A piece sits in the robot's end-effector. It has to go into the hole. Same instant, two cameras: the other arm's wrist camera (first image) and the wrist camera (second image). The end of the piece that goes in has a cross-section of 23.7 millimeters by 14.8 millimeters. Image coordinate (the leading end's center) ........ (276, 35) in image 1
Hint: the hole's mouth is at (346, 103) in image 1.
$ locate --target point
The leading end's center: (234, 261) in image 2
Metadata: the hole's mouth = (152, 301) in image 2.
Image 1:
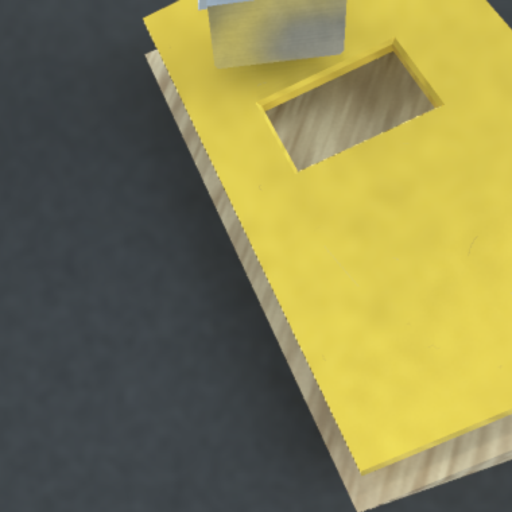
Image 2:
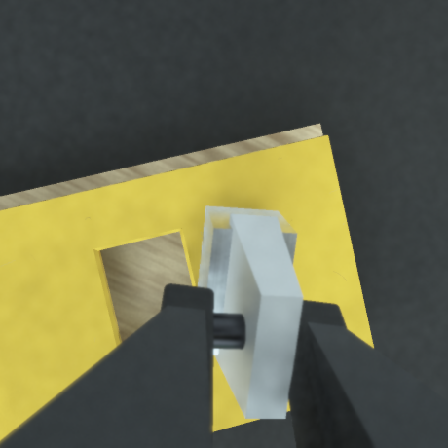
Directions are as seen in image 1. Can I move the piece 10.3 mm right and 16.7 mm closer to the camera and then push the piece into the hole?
No. Tilt the piece's rear end 8 degrees left and 2 degrees closer to the camera, pivoting on its leading end. Turn it 18 degrees counterclockwise, as seen from its rear end. Then make that move, and push it straight in.
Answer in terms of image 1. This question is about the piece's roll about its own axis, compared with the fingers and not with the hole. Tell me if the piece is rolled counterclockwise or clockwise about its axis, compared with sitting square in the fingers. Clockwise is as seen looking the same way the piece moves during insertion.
Counterclockwise
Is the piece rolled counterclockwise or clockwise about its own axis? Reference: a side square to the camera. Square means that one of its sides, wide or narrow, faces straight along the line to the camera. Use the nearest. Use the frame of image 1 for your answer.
Counterclockwise
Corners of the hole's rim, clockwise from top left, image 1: (260, 103), (392, 40), (438, 103), (297, 169)
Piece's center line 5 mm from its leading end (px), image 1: (275, 14)
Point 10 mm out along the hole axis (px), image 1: (340, 64)
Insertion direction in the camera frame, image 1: [0.29, 0.44, 0.85]
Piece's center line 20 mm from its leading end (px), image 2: (254, 310)
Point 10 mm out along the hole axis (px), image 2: (150, 320)
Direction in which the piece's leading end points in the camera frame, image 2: [-0.11, -0.17, 0.98]
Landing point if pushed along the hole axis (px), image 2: (232, 256)
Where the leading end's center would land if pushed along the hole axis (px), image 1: (279, 52)
